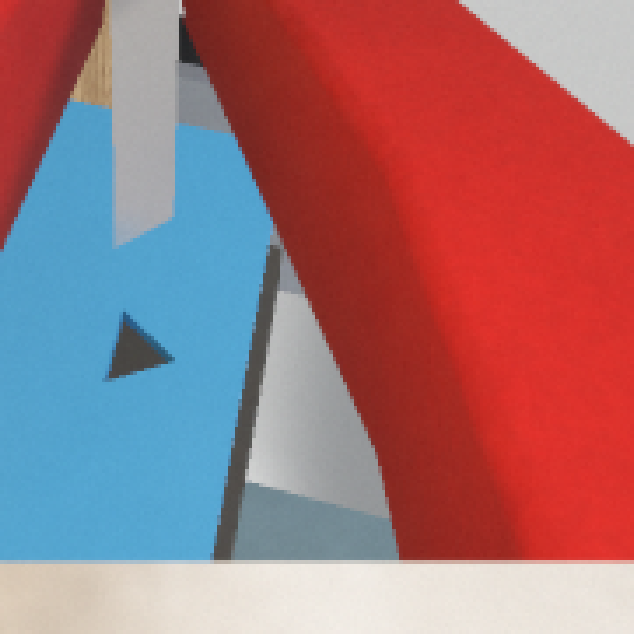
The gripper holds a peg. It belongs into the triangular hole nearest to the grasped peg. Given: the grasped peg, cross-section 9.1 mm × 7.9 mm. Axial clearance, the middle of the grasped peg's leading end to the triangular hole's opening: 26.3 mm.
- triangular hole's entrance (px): [134, 350]
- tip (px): [134, 217]
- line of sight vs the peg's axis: 33°
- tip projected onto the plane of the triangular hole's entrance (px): [135, 322]
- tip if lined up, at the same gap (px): [133, 244]

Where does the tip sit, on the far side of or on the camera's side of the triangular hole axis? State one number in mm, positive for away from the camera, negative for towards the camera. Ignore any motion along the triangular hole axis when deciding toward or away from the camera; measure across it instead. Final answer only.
3.9

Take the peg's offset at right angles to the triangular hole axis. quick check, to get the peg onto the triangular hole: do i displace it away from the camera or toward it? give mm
toward the camera, 3.9 mm

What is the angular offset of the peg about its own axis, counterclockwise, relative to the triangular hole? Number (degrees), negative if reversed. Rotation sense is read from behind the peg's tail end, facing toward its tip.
14

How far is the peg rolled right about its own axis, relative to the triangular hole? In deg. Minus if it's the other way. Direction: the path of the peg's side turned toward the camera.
14

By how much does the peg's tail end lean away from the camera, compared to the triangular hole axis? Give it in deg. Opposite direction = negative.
1

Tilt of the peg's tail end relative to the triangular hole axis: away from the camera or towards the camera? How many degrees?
away, 1°
